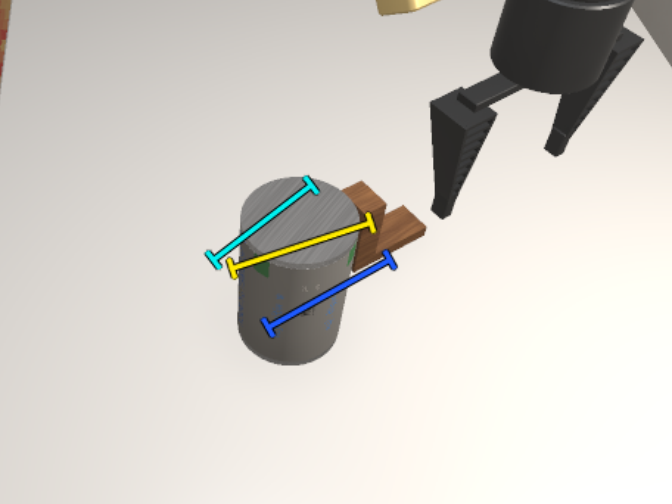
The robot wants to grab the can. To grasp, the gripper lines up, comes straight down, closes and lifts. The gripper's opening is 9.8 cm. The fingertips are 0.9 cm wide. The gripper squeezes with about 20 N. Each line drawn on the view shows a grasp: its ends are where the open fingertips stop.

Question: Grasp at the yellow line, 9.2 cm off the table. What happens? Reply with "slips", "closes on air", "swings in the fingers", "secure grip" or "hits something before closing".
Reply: secure grip
